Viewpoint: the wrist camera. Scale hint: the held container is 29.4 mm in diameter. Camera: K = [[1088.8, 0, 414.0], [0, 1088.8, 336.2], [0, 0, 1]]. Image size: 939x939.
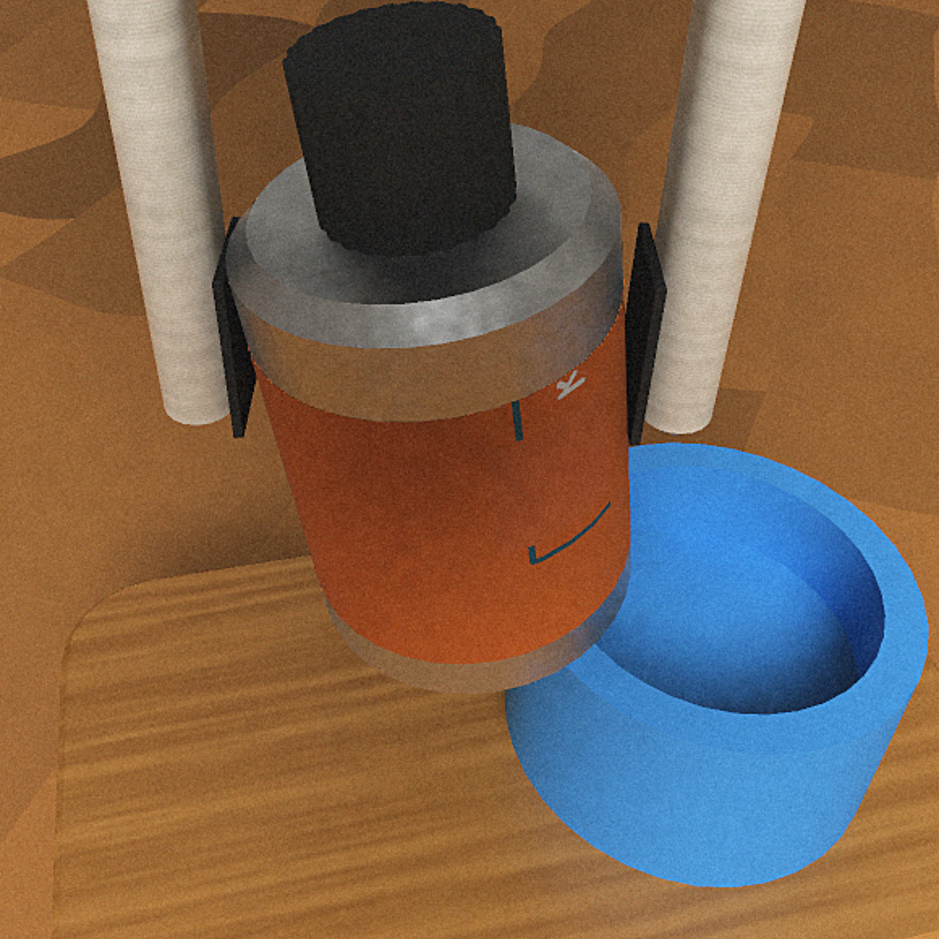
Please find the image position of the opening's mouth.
(717, 576)
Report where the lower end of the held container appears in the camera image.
(476, 572)
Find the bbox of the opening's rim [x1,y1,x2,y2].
[559, 466, 884, 713]
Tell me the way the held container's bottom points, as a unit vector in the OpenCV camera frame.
[0.14, 0.78, 0.61]
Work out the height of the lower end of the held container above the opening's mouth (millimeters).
2 mm
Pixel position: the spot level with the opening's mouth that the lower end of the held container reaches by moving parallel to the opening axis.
(475, 587)
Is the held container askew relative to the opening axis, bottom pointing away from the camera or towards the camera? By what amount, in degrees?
Away, 4.0°
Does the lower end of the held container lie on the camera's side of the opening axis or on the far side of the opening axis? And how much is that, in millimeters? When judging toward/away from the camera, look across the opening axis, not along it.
Camera's side, 8 mm
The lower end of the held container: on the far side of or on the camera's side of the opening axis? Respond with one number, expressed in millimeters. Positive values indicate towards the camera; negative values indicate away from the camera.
8
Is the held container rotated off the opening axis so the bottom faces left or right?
Right
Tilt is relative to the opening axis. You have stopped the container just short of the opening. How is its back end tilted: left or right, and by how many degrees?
Left, 8.3°
